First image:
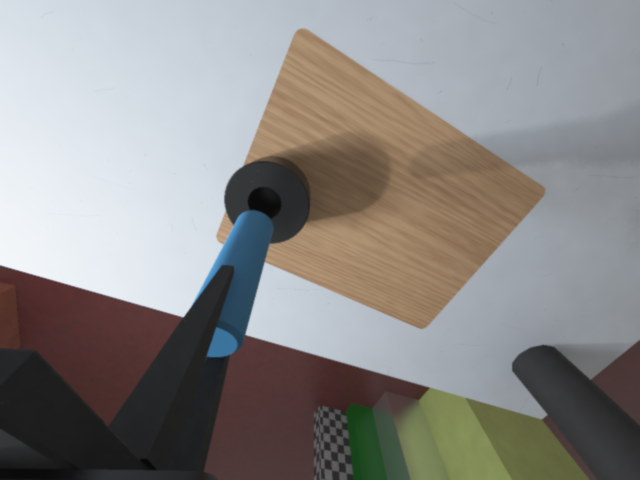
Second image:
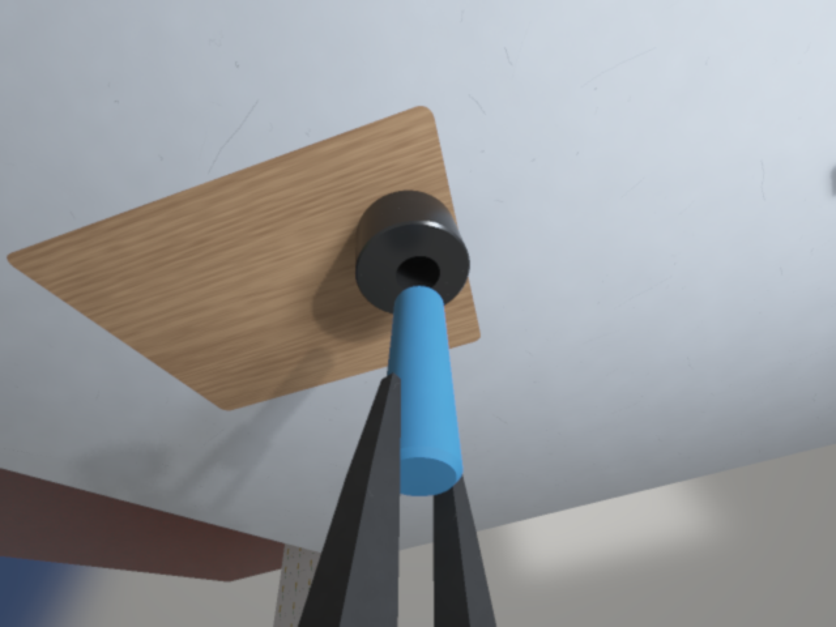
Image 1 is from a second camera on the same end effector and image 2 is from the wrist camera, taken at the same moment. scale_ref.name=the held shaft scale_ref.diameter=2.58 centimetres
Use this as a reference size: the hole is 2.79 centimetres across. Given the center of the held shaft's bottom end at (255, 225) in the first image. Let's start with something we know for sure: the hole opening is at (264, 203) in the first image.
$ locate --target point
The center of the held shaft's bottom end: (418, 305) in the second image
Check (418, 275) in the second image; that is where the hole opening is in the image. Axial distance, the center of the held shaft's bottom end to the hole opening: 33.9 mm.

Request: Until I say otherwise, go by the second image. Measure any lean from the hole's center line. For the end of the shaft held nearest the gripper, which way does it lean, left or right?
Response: left
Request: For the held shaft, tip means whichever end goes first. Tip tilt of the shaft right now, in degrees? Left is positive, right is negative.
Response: -6°
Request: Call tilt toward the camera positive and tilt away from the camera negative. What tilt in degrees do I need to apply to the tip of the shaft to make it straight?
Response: +9°
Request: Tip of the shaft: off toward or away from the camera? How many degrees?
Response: Away, 9°
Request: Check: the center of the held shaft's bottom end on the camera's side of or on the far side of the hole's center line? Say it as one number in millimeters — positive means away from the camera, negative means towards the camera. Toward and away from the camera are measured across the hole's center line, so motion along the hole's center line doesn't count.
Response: -6
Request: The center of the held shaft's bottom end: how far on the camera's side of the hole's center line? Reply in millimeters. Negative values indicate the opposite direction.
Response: 6
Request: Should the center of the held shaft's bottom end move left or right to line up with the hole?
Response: Right
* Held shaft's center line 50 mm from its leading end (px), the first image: (236, 273)
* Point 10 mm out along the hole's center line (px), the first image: (262, 206)
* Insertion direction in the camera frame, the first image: [-0.02, -0.40, 0.92]
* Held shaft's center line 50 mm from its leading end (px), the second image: (419, 375)
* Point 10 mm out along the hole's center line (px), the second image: (420, 285)
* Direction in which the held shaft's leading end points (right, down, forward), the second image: [0.00, -0.57, 0.82]
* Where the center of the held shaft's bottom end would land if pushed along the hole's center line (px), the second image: (411, 268)
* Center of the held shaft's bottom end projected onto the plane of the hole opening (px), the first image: (264, 211)
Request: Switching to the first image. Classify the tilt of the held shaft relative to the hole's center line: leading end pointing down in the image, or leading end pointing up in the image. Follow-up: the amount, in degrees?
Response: Up, 11°
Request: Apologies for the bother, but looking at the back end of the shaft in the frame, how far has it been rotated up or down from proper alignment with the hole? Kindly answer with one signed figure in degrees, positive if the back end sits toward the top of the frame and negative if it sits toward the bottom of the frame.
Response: -11°
